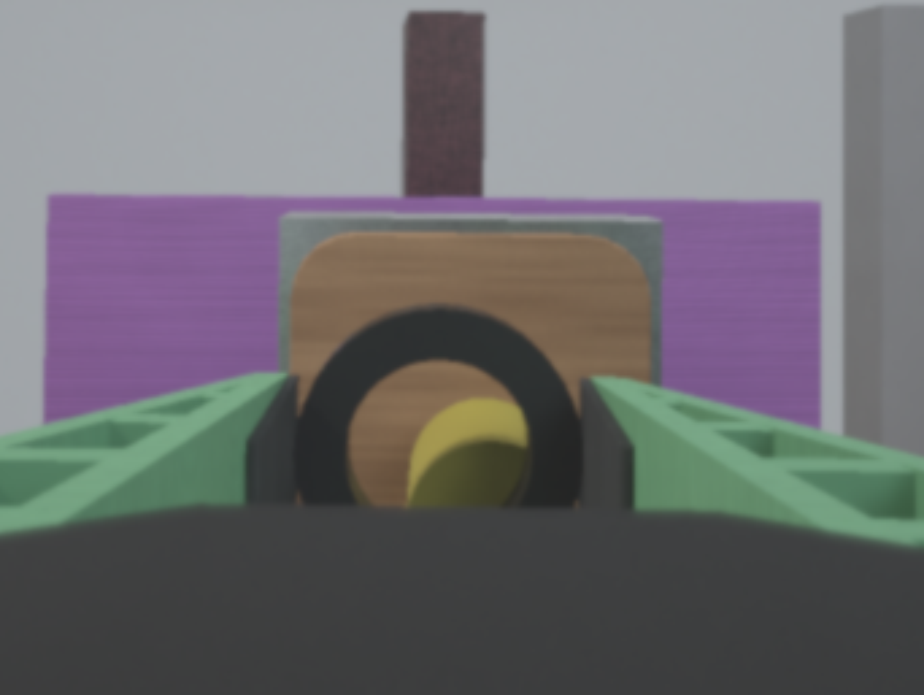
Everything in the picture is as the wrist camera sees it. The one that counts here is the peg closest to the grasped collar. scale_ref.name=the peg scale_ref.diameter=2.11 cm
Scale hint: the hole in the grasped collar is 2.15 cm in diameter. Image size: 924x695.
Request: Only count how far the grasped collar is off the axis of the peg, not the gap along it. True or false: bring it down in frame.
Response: True
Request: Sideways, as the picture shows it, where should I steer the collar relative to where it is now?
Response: Further right
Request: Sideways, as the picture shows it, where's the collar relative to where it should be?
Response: Too far left
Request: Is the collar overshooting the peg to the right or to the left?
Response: left
